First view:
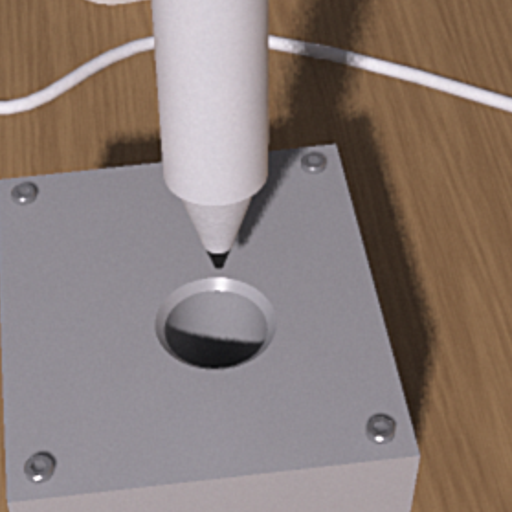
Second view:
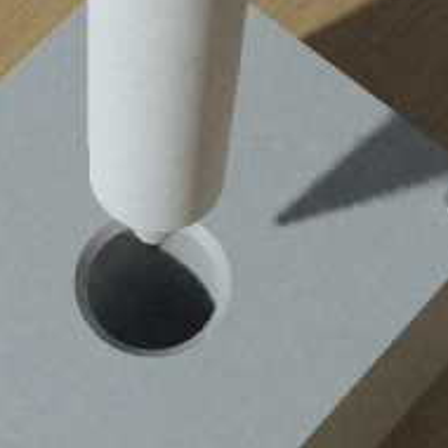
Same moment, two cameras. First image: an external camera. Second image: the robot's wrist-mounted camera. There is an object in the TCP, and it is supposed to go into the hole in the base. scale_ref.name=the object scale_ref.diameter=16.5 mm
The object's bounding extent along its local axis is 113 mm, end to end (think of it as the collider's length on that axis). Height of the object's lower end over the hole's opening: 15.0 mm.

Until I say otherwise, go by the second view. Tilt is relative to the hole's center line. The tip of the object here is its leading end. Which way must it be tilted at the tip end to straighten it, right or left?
right
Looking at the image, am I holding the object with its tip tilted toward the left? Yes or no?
Yes
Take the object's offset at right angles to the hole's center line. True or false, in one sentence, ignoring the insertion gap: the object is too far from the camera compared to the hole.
False, it is not too far from the camera.
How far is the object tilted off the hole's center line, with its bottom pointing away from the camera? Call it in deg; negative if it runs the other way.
-3
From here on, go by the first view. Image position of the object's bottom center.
(218, 265)
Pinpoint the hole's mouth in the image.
(215, 322)
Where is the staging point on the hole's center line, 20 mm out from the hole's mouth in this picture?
(213, 243)
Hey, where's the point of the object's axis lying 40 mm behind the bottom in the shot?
(212, 65)
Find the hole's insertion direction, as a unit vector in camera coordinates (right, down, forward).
[0.04, 0.61, 0.79]
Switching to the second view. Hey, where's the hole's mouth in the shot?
(152, 281)
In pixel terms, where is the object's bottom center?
(152, 244)
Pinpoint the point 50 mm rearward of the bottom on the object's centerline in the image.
(165, 37)
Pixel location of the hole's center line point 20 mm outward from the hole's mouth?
(149, 222)
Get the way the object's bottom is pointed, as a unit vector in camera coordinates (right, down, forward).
[0.01, 0.58, 0.82]
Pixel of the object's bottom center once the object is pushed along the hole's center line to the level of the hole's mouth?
(154, 287)
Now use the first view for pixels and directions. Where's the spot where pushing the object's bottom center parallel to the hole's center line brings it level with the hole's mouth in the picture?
(220, 324)
